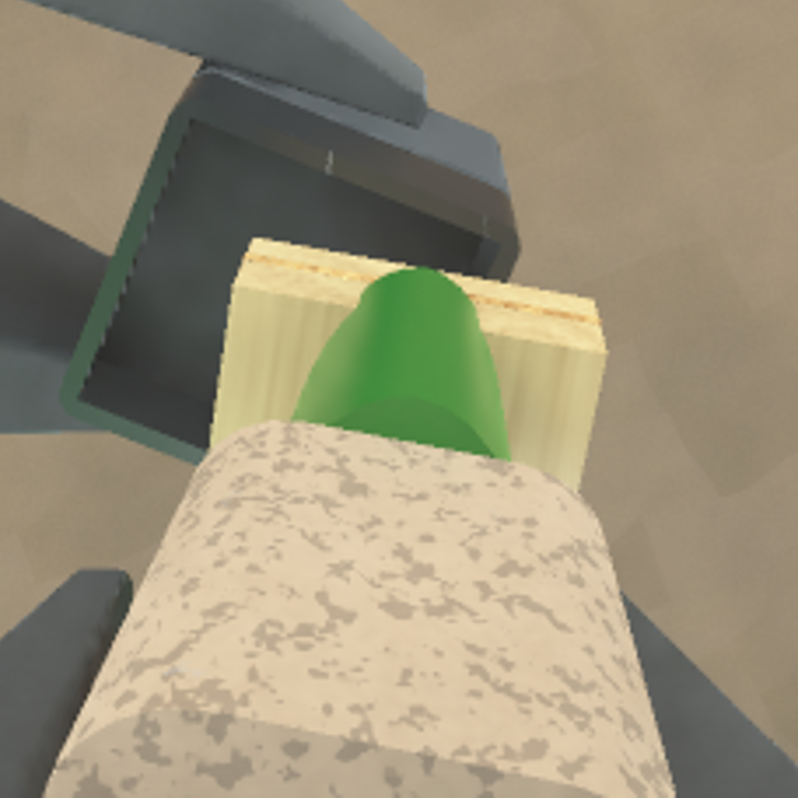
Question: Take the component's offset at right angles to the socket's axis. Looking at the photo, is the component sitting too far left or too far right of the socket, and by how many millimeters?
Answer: Too far right, 9.6 mm
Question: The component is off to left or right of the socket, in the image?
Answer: Right
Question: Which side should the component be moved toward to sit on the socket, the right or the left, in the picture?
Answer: left
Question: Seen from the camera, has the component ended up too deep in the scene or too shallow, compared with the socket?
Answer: Too deep
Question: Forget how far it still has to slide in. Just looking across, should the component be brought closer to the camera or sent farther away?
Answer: closer
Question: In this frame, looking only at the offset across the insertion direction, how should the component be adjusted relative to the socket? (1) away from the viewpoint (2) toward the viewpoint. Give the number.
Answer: 2
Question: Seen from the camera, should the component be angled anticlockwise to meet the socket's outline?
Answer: No
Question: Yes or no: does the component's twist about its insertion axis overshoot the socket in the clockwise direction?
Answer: No
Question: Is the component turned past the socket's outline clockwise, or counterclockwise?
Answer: counterclockwise
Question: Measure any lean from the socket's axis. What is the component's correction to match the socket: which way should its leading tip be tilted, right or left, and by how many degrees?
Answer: Left, 3 degrees
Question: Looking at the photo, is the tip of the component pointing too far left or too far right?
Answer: It's pointing too far right.
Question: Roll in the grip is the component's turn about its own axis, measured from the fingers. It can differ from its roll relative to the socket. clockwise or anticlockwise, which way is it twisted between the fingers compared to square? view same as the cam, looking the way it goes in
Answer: clockwise
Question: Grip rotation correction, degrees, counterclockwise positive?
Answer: +7°
